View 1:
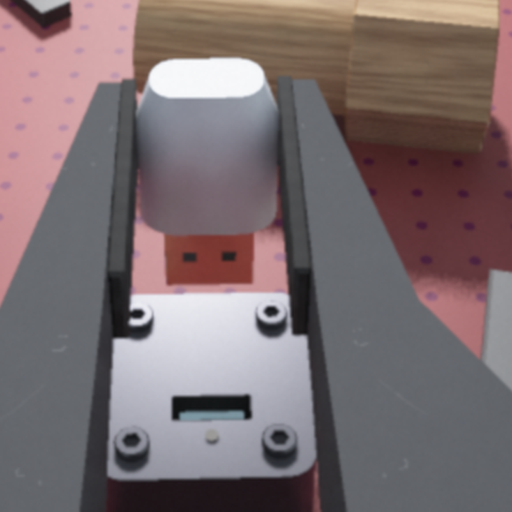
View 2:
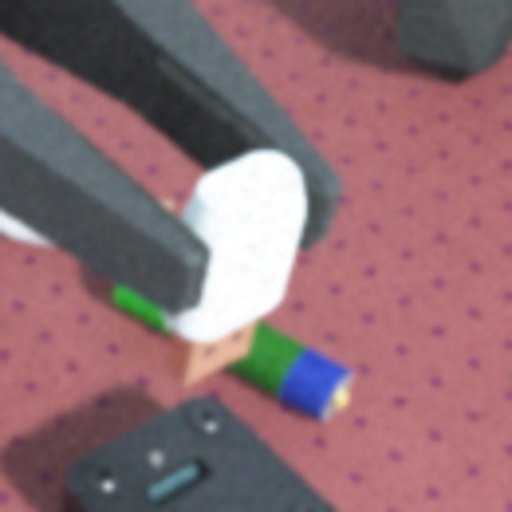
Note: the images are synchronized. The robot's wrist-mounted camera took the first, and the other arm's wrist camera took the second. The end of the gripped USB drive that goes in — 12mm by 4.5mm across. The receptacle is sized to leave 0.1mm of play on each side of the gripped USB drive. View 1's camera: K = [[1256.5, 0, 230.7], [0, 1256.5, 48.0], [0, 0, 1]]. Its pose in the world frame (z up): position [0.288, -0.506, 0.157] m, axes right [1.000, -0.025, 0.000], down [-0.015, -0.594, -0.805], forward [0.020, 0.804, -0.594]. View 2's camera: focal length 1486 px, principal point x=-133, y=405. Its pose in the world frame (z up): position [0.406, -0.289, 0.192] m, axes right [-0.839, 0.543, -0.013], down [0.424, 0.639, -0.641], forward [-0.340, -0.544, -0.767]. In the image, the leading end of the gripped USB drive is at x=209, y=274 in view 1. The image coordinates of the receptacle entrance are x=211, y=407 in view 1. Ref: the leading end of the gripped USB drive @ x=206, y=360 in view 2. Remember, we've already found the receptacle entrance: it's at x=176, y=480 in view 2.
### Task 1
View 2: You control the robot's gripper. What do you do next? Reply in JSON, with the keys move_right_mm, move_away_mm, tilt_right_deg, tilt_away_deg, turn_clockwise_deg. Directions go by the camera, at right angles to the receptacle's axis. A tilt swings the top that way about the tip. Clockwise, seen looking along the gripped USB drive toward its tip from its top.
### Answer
{"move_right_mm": 0.0, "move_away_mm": 0.0, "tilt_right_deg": 0, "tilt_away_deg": 0, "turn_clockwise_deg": 0}
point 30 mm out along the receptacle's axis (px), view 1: x=209, y=269
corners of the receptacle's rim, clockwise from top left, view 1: x=171, y=395, x=251, y=394, x=252, y=419, x=170, y=421
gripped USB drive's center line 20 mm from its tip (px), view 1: x=207, y=165
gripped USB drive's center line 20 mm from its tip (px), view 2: x=230, y=262
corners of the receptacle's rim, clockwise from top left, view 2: x=137, y=487, x=196, y=454, x=215, y=474, x=156, y=508
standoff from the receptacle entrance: 29.1 mm
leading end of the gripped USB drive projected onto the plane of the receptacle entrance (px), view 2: x=176, y=480
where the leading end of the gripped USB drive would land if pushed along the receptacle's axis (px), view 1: x=211, y=407
